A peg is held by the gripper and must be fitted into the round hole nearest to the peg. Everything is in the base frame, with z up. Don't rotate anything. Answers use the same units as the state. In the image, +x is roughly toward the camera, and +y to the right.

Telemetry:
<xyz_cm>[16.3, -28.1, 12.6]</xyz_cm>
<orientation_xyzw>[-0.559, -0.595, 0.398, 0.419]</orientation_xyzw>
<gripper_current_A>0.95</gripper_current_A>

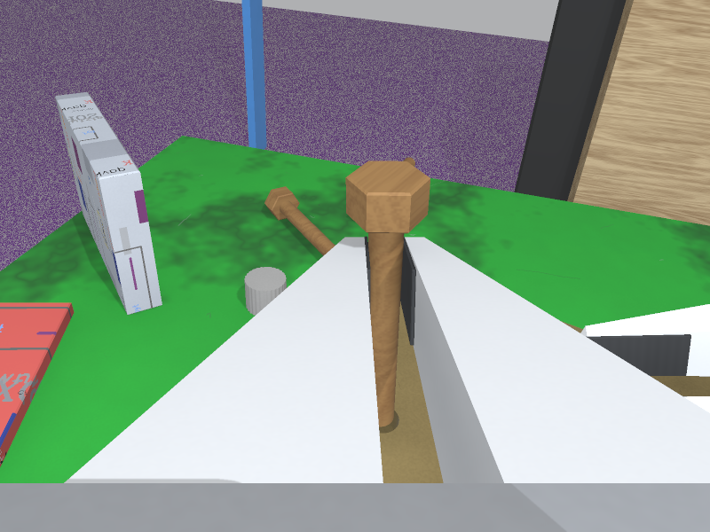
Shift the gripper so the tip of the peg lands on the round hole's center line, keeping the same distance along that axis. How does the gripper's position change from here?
[0.0, 0.1, 0.0]
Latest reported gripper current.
0.95 A
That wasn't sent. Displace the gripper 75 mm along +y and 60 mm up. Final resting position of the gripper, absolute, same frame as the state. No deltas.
[16.3, -20.6, 18.6]
